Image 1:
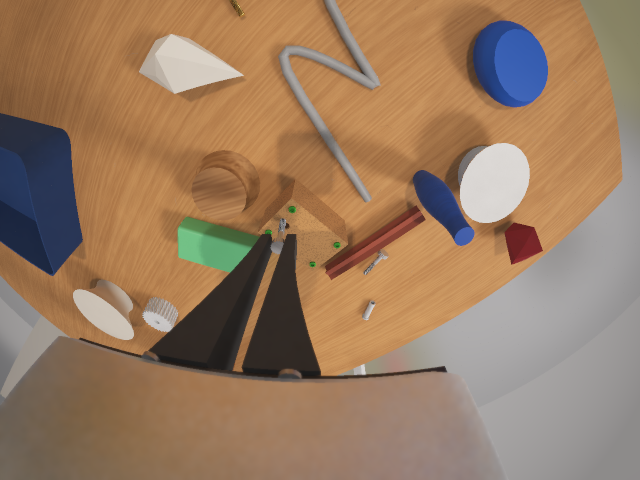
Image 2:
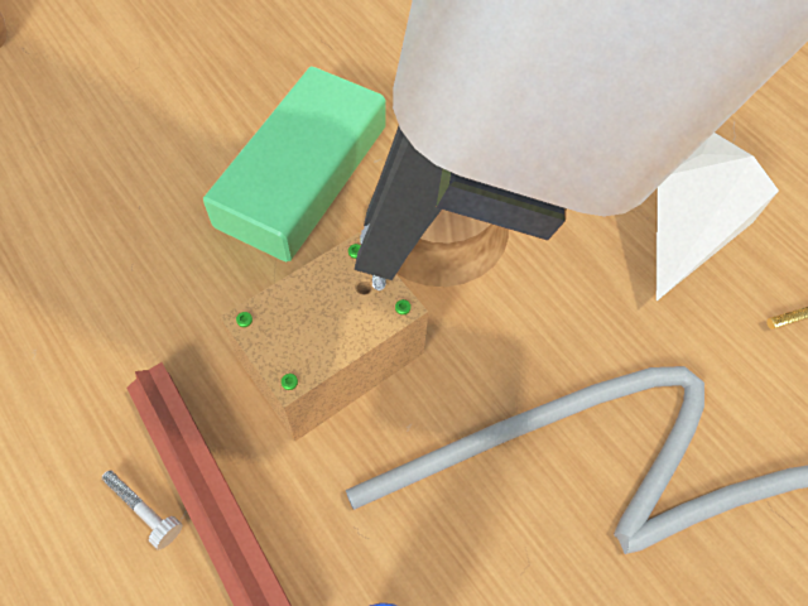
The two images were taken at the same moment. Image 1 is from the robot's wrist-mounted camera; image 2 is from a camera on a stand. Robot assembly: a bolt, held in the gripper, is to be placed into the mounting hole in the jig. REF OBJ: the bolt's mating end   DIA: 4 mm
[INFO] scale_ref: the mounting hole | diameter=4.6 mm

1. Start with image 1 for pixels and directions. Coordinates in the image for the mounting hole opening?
(285, 226)
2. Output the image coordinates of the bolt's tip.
(282, 220)
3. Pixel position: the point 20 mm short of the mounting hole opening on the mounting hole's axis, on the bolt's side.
(281, 244)
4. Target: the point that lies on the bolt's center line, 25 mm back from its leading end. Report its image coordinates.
(279, 244)
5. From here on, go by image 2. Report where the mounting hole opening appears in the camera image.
(364, 286)
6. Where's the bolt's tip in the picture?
(379, 284)
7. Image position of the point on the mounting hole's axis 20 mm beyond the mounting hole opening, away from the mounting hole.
(362, 252)
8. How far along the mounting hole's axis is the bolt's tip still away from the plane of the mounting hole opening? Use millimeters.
0.2 mm
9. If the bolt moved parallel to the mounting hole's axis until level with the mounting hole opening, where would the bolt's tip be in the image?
(379, 285)
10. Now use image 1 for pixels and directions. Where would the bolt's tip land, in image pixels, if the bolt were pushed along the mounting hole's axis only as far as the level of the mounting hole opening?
(283, 220)
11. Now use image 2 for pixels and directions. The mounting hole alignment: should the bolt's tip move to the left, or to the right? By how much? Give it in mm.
Left, 4.6 mm
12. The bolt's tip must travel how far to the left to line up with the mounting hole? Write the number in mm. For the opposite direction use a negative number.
4.6
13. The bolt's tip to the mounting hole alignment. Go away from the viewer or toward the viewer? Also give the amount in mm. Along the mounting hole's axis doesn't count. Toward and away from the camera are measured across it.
Toward, 0.4 mm
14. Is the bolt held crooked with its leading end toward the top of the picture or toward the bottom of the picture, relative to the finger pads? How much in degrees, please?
Up, 2 degrees
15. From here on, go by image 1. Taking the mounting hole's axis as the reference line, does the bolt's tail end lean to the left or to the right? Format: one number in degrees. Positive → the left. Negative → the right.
-2
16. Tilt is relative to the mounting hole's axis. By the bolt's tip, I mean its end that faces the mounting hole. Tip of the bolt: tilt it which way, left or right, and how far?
2° to the right
